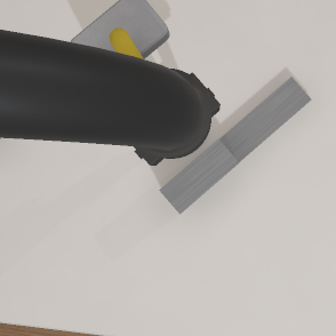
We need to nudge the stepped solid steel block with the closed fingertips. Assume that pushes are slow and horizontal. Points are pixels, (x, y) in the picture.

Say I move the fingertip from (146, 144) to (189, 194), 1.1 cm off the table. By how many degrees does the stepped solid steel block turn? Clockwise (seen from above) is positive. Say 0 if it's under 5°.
-19
